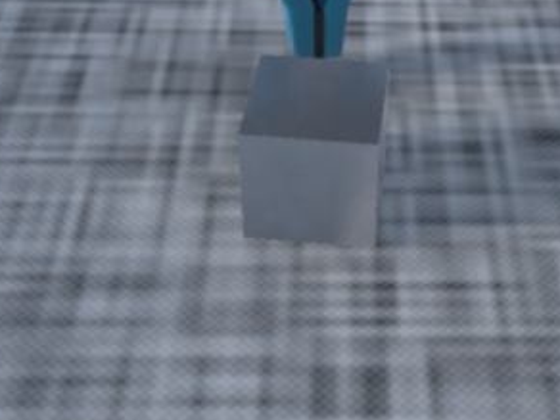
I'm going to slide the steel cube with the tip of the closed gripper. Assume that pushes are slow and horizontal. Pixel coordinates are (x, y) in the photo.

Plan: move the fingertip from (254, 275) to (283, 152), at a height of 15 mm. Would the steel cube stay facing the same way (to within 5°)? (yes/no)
no
